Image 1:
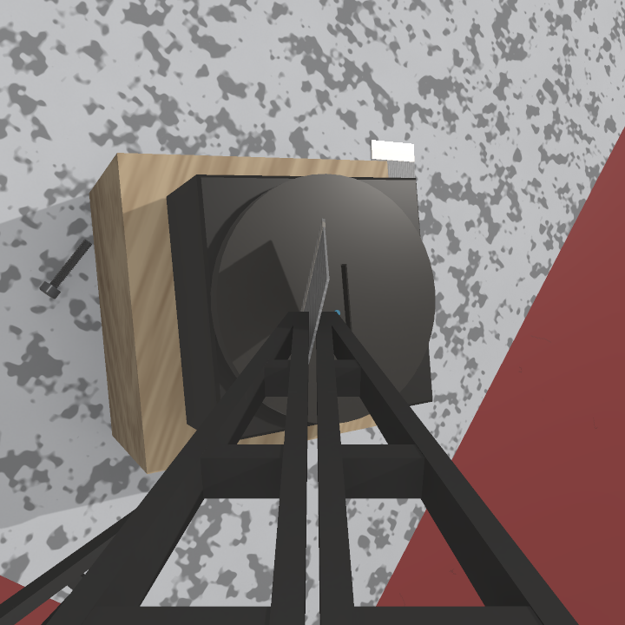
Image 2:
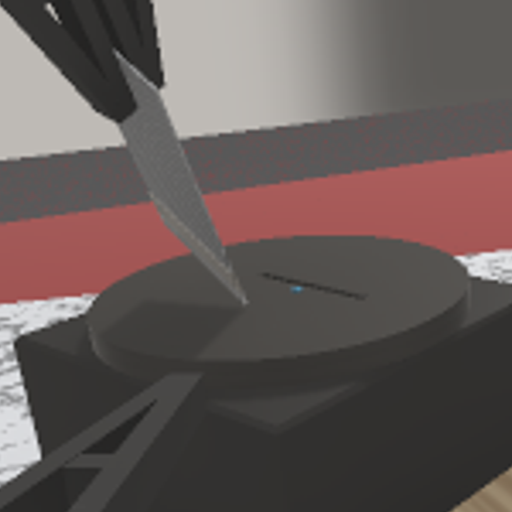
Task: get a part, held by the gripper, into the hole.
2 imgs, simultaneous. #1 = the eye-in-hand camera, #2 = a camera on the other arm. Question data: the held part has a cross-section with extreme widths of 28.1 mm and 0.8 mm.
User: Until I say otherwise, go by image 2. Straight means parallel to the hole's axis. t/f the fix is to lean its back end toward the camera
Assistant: false
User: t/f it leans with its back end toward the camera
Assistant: true
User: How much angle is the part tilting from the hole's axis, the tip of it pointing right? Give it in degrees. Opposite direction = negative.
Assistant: 8.3
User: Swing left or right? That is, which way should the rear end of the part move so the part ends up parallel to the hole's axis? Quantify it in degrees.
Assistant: right, 8.3 degrees
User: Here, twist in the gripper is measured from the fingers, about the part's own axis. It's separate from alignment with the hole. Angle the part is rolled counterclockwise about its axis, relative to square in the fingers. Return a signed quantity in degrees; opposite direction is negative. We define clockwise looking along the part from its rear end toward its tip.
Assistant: -12.5
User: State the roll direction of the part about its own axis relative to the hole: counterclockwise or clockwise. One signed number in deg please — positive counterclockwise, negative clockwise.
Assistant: -12.5
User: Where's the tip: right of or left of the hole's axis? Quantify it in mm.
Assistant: left, 20.0 mm
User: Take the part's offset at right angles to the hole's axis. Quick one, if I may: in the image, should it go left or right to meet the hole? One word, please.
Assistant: right
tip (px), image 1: [312, 266]
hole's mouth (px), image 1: [347, 312]
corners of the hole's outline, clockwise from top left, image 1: [341, 265], [345, 264], [353, 358], [349, 359]
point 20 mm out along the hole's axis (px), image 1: [384, 311]
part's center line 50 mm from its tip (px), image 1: [312, 337]
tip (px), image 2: [204, 262]
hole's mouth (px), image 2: [311, 285]
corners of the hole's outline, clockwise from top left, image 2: [260, 275], [265, 273], [366, 296], [361, 298]
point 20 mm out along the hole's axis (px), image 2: [299, 187]
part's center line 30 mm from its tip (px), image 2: [155, 154]
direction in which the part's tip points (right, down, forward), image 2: [0.05, 0.52, 0.85]
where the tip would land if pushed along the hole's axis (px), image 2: [209, 294]
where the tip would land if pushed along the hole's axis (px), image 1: [302, 268]
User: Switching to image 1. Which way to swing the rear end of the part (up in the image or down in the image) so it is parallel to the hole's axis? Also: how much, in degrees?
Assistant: up, 19.2 degrees
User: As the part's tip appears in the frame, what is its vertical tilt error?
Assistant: Tip tilted up
